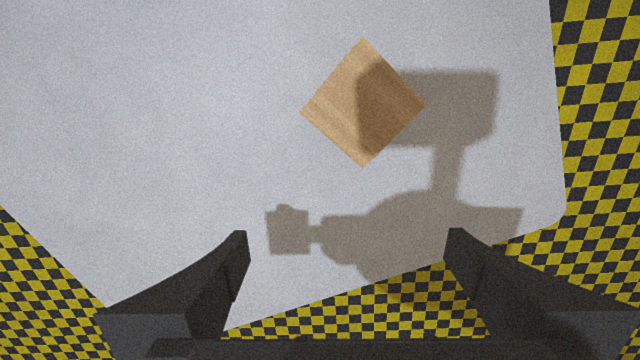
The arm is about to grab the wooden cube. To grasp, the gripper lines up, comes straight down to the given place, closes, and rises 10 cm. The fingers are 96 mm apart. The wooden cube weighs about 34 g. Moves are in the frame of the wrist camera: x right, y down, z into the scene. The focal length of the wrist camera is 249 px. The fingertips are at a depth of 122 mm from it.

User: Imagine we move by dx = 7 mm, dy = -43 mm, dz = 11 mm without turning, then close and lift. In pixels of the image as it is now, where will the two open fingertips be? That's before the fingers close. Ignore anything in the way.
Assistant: (267, 161) and (447, 158)

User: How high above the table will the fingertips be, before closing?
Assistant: 20 mm

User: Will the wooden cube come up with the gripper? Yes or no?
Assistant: No

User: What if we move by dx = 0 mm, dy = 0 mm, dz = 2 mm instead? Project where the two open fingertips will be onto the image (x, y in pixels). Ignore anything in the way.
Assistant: (250, 244) and (443, 242)

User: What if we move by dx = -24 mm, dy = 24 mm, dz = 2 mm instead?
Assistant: (203, 292) and (395, 291)
